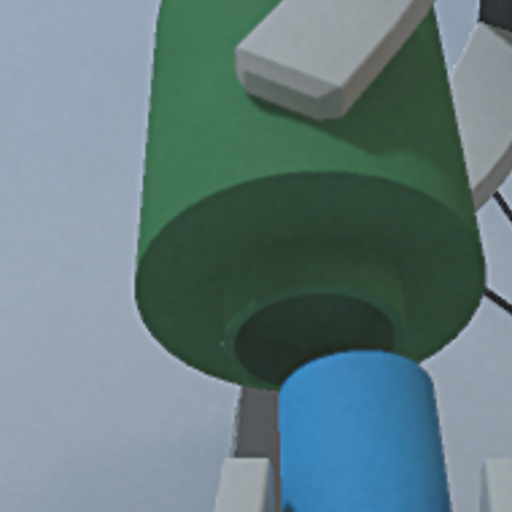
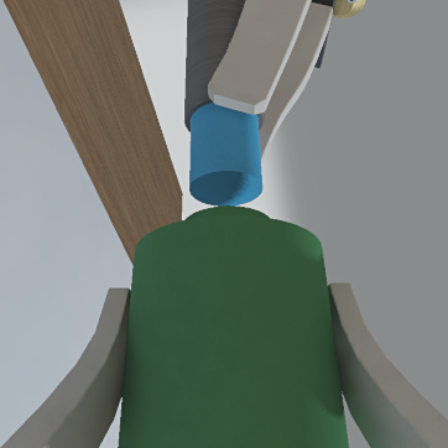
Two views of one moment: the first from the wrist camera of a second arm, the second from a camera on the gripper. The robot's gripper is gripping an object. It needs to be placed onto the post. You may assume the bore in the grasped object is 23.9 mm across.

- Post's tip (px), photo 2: (226, 189)
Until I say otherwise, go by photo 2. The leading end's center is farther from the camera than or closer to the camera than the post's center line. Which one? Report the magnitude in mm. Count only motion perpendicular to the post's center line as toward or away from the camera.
5.3 mm farther
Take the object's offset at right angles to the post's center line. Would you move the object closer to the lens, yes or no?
Yes
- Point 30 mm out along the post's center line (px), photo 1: (343, 238)
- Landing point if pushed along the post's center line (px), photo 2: (226, 198)
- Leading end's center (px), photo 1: (316, 344)
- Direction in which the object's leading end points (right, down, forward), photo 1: [0.09, 0.72, -0.69]
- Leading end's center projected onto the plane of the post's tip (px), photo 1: (319, 398)
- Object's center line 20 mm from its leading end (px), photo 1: (310, 241)
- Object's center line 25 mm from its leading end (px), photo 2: (229, 310)
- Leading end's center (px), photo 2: (227, 226)
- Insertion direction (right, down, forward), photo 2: [-0.01, -0.84, 0.55]
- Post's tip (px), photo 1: (356, 397)
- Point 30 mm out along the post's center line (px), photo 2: (228, 288)
